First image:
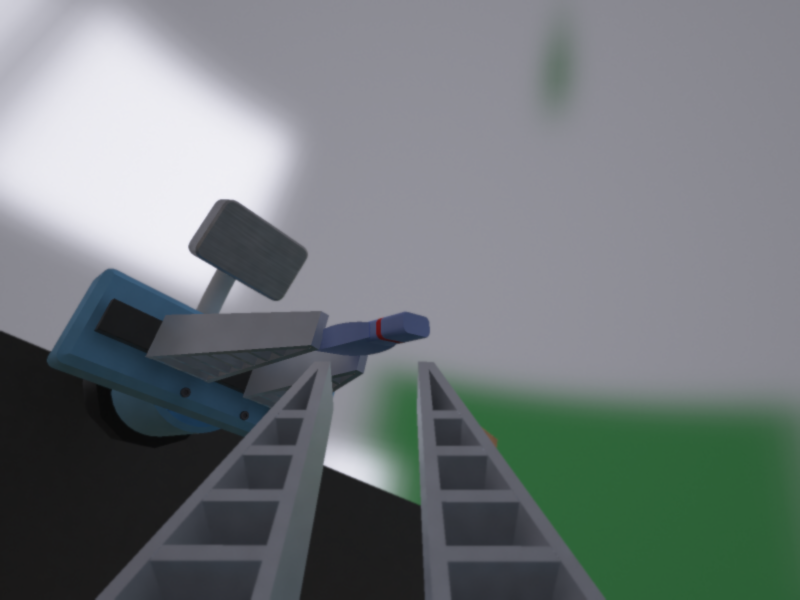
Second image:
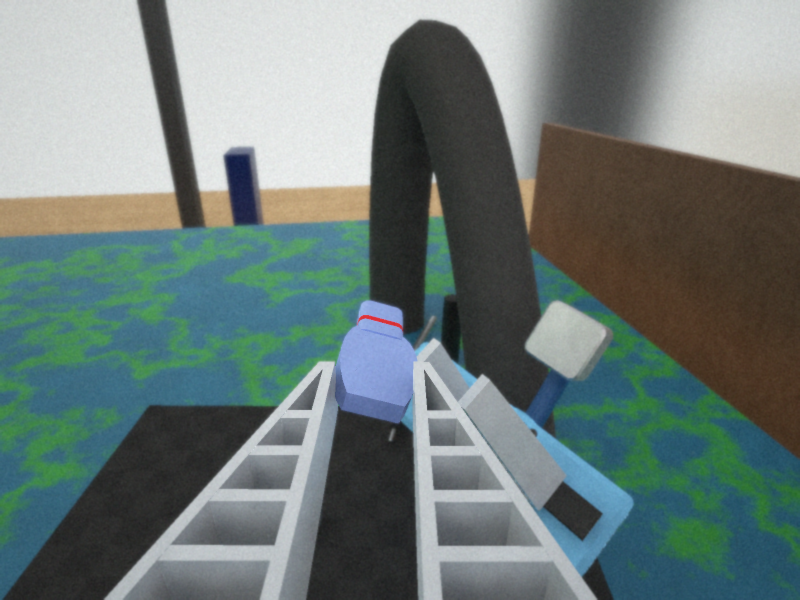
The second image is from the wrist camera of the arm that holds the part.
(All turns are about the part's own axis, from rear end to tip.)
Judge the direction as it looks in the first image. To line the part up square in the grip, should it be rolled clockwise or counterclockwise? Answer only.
clockwise
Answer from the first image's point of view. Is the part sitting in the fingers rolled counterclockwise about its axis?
yes
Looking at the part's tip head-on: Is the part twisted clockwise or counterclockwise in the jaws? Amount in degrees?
17° counterclockwise
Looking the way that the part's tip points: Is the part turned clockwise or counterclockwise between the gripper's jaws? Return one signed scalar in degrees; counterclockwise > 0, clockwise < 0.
-17
